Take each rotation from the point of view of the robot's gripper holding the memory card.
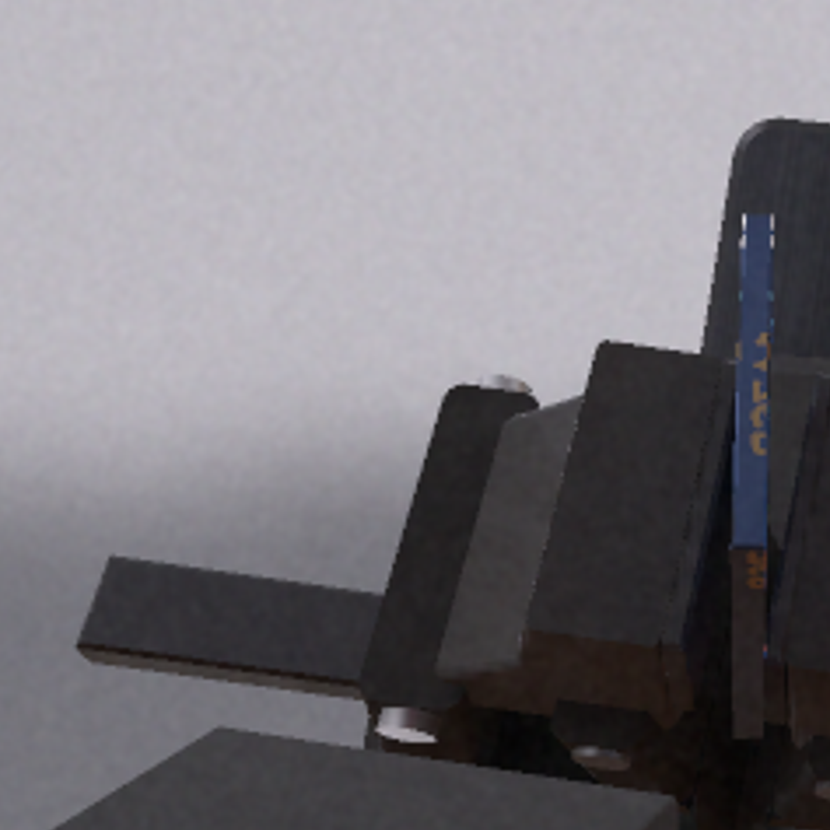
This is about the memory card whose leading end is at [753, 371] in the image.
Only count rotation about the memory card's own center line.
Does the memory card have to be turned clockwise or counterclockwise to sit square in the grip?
counterclockwise
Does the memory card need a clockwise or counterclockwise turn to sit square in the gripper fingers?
counterclockwise
